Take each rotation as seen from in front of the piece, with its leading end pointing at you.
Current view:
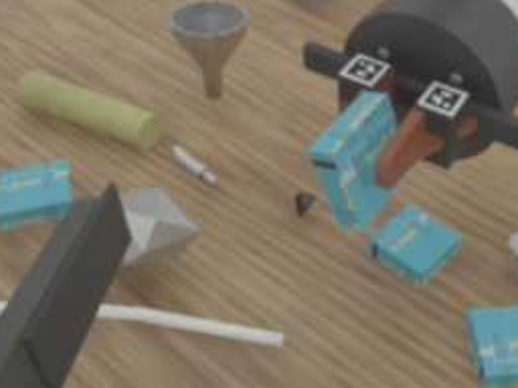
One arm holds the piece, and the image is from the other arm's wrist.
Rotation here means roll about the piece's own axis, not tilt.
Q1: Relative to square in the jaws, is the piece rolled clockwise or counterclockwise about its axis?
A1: Counterclockwise
